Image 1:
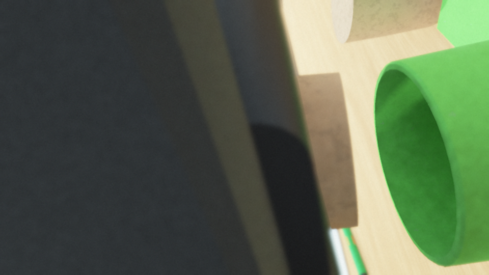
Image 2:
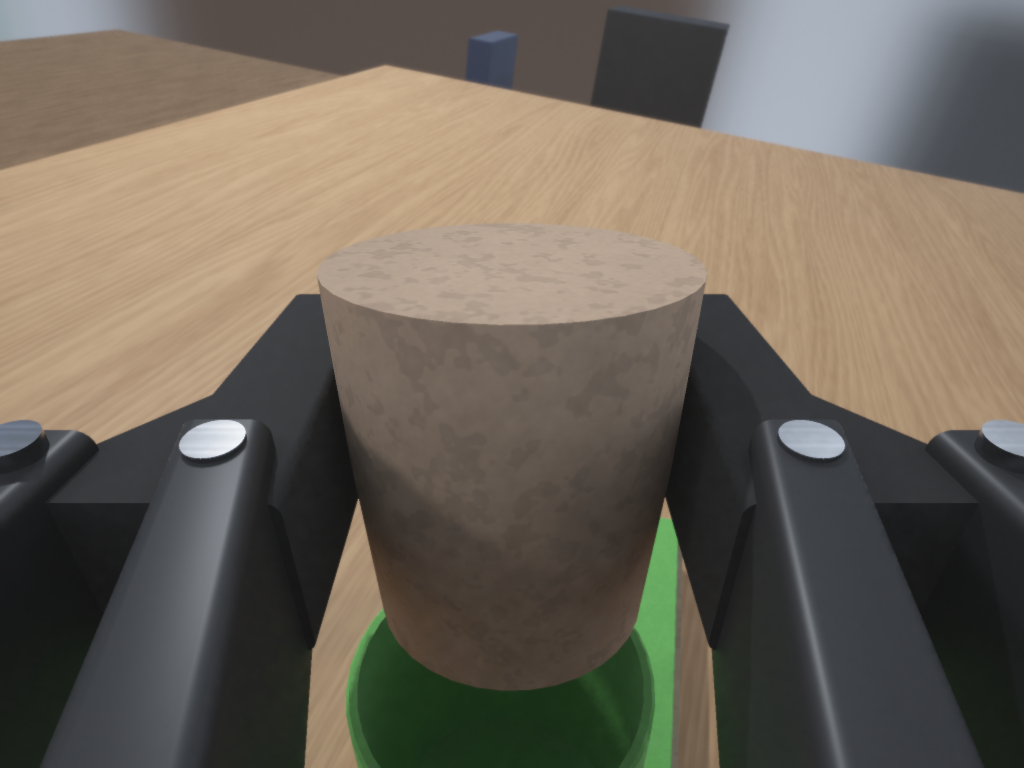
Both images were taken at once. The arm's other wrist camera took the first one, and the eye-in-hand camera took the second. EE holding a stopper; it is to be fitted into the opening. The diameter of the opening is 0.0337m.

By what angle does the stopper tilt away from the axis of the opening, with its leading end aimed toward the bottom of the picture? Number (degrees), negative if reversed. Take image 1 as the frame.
5

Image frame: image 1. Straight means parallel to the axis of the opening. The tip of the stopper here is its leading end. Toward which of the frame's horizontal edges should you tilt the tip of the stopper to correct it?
Toward the top edge

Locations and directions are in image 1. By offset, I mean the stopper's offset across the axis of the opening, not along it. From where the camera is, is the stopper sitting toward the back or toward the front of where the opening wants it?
back

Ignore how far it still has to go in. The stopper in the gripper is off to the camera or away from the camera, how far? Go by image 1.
Away from the camera, 3.2 mm.

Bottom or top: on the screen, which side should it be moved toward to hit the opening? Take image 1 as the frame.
bottom

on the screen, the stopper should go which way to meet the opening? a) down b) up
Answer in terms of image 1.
a

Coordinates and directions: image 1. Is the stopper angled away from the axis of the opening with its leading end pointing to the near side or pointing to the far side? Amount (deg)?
6 degrees to the near side
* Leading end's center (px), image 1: [347, 148]
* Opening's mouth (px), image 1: [405, 160]
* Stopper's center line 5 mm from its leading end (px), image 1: [321, 151]
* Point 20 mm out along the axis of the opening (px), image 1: [296, 180]
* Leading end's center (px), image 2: [511, 584]
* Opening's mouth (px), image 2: [500, 670]
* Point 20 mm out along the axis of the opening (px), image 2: [499, 553]
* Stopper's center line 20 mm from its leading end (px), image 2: [511, 436]
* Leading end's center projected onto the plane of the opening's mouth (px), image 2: [511, 632]
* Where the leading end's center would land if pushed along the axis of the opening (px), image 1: [394, 139]

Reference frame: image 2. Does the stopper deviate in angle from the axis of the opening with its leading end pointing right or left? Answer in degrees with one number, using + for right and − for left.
0
